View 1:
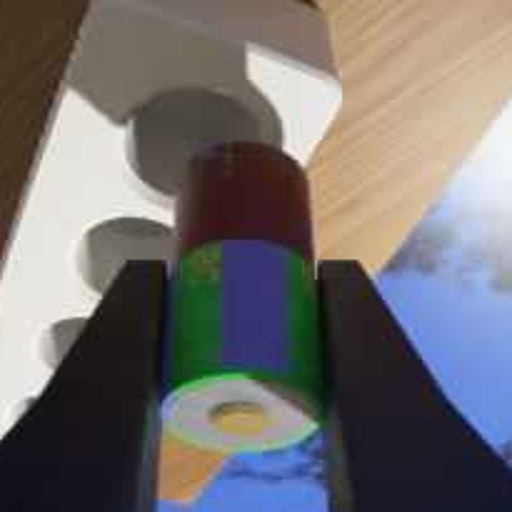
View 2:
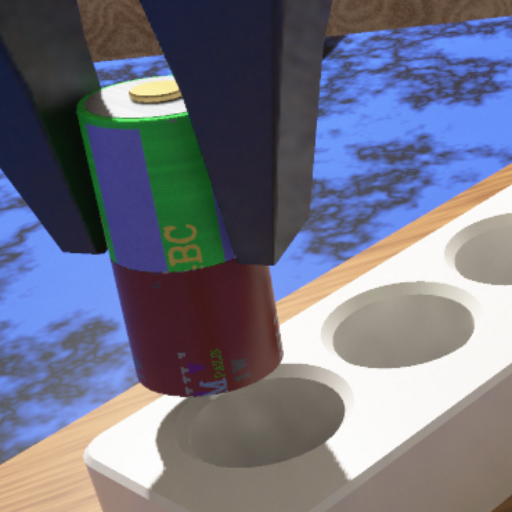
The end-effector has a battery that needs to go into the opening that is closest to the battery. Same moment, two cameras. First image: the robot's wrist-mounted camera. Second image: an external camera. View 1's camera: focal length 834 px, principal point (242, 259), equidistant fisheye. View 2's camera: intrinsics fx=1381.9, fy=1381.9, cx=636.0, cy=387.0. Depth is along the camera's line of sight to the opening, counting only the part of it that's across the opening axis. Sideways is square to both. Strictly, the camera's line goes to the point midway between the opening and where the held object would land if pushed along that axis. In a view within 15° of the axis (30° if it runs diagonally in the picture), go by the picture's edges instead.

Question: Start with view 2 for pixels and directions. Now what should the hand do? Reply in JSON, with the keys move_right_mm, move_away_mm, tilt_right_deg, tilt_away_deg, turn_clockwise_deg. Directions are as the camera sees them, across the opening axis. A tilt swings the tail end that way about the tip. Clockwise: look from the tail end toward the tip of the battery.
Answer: {"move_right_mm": 6.9, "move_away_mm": -7.7, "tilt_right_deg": -4, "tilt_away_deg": -5, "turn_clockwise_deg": 0}
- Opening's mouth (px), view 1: (193, 153)
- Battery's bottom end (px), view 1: (242, 188)
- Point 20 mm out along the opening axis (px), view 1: (188, 219)
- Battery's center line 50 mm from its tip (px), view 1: (241, 417)
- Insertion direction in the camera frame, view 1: [0.00, -0.70, 0.72]
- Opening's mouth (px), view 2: (264, 412)
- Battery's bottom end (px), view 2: (211, 363)
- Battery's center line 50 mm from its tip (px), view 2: (158, 95)
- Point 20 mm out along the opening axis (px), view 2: (241, 320)
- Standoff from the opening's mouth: 8.1 mm
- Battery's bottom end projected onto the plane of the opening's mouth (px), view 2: (221, 400)
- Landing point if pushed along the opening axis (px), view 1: (243, 163)
